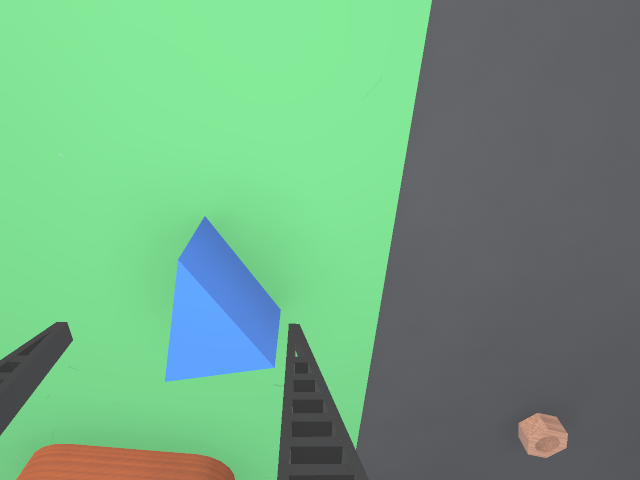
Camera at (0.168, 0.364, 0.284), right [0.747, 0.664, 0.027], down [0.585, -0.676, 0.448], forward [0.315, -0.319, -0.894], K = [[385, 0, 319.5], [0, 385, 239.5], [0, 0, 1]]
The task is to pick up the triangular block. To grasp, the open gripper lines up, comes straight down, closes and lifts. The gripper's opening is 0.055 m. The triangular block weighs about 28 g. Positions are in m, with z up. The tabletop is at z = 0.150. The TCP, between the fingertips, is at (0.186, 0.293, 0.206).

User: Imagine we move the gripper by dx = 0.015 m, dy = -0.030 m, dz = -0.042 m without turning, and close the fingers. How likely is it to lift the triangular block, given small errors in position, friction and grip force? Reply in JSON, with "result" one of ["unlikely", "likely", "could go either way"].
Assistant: {"result": "could go either way"}

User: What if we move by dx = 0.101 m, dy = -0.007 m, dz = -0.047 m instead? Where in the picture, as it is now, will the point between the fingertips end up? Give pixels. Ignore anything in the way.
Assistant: (396, 385)

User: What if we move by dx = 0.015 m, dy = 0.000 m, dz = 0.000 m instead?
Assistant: (228, 360)

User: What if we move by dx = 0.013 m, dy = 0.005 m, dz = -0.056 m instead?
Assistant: (257, 247)

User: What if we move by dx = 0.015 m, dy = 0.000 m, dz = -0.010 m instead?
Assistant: (236, 336)

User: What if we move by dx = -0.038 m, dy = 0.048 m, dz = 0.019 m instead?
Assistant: (94, 81)

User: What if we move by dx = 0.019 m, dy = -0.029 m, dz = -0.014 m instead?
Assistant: (195, 385)
